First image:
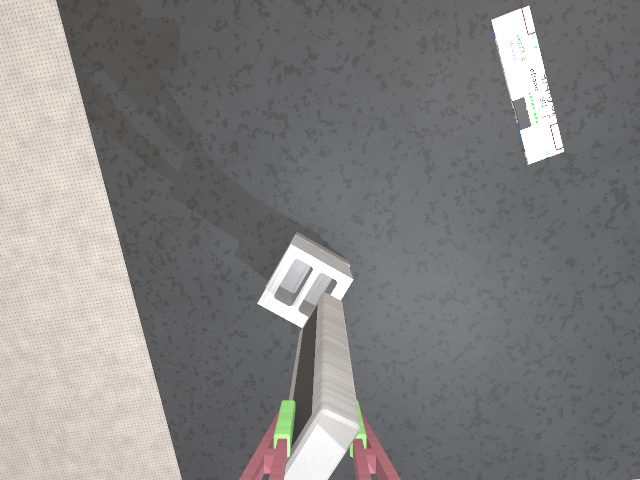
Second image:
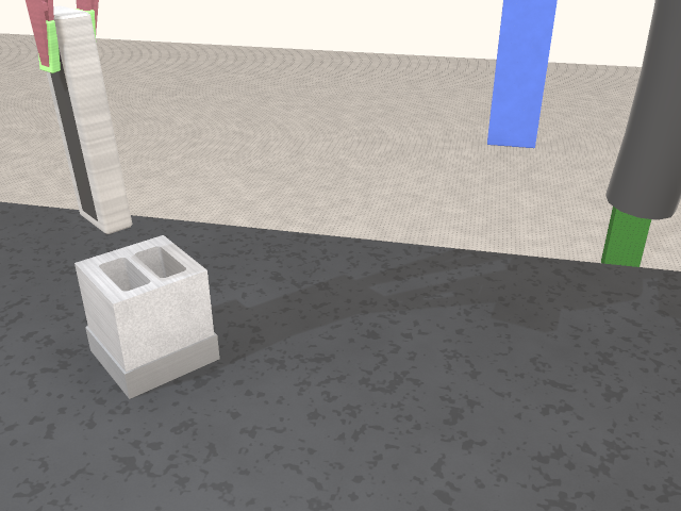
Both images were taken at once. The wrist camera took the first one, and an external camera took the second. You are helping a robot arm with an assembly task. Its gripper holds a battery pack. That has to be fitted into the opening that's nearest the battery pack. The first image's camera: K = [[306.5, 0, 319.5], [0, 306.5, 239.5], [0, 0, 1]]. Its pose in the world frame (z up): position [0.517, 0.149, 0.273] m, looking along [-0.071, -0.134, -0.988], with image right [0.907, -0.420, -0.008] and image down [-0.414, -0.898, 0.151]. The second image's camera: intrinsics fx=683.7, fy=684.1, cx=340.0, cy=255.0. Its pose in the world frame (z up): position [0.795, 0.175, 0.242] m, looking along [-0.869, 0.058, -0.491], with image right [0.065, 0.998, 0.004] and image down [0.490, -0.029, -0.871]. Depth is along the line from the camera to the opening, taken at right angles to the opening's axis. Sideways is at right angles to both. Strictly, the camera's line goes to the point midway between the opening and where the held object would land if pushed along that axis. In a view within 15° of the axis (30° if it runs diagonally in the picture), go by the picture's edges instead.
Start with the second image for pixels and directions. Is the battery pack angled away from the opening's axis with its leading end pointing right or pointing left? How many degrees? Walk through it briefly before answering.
Leading end at (106, 220)
50 mm back along its center line: (84, 122)
If it were straight, that would be at (88, 123)
The difference has a component of 3.5 px left
At about 2.29 px/mm, that's 3.5 / 2.29 = 1.5 mm
Its back end leans asin(1.5 / 50) = 2° that way, so its leading end points right
Answer: Right, 2°
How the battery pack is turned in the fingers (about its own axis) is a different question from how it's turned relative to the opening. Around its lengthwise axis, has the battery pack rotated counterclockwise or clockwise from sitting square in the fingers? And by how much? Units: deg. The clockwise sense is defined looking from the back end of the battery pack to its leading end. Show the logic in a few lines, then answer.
Across its leading end, its midline runs from (94, 224) to (117, 217)
Square in the fingers, that would run from (98, 225) to (113, 215)
So it's rolled about 28° clockwise
Answer: Clockwise, 28°
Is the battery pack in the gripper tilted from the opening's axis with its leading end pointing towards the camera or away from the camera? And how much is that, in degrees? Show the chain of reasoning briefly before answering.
Leading end at (106, 220)
50 mm back along its center line: (84, 122)
If it were straight, that would be at (88, 123)
The difference has a component of 1.1 px away from the camera
At about 0.67 px/mm, that's 1.1 / 0.67 = 1.6 mm
Its back end leans asin(1.6 / 50) = 2° that way, so its leading end points towards the camera
Answer: Towards, 2°
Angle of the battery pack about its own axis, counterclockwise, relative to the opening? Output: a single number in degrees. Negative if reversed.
+2
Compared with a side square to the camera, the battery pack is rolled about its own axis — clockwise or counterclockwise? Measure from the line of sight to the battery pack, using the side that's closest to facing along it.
Counterclockwise
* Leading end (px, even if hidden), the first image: (320, 317)
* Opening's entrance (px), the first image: (317, 296)
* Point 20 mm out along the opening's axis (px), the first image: (317, 306)
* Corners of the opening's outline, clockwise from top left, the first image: (320, 271), (338, 281), (315, 320), (296, 310)
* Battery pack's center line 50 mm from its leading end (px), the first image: (319, 365)
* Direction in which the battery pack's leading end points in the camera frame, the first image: [0.01, -0.20, 0.98]
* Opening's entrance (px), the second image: (124, 273)
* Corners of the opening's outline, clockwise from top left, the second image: (97, 265), (124, 256), (152, 282), (123, 292)
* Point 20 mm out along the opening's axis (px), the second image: (118, 239)
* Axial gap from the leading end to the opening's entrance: 31.2 mm
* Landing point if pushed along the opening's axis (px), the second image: (116, 274)
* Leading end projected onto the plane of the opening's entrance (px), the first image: (320, 300)
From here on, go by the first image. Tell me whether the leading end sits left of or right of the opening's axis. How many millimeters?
Right, 2.5 mm
